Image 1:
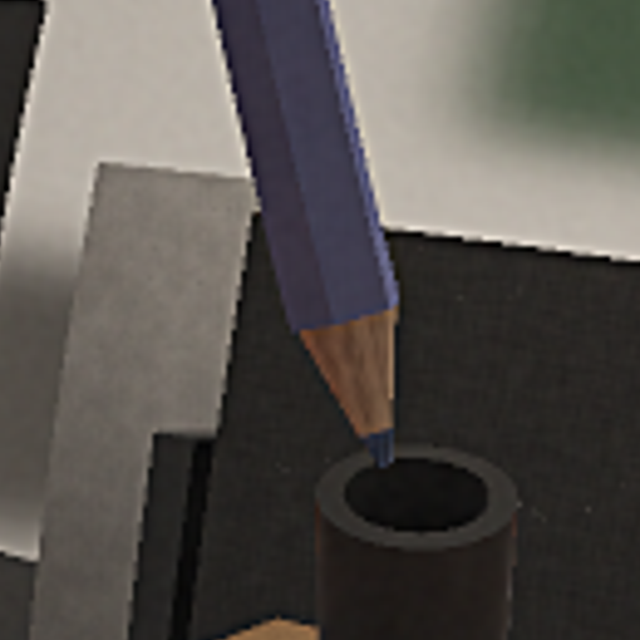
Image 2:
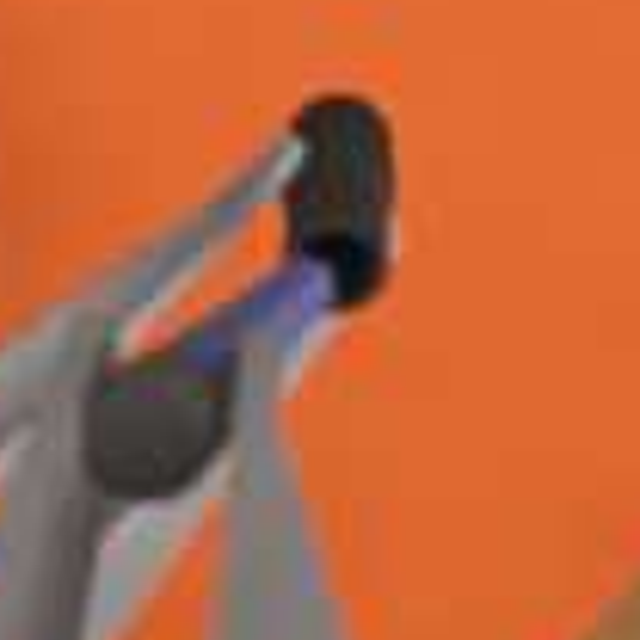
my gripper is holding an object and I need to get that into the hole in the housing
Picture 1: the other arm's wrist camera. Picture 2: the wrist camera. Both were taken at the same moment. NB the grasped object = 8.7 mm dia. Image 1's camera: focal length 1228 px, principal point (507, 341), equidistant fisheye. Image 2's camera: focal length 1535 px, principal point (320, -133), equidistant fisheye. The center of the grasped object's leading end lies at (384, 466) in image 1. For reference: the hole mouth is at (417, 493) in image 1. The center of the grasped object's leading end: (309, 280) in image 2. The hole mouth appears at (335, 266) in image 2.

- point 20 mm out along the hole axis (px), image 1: (426, 250)
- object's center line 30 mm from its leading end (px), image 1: (287, 72)
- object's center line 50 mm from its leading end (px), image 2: (272, 315)
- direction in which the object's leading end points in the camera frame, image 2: [0.07, 0.19, 0.98]
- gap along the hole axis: 3.7 mm
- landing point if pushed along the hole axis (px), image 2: (310, 268)
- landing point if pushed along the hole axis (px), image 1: (383, 509)
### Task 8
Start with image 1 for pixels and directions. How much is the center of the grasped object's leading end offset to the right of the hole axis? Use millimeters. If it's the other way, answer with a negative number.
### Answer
-2.6
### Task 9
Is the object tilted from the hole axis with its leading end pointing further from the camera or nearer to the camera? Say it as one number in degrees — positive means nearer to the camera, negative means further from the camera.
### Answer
16
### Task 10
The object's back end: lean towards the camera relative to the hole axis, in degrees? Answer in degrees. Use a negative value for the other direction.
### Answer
-16
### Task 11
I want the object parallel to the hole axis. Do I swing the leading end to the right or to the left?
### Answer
left
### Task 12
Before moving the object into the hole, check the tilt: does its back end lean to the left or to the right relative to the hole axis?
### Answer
left
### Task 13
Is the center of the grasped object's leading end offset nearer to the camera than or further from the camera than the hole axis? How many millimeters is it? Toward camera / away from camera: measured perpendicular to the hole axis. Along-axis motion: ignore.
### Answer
nearer, 2.5 mm
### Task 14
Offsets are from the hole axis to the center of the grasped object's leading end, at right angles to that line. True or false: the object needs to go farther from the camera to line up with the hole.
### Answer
True
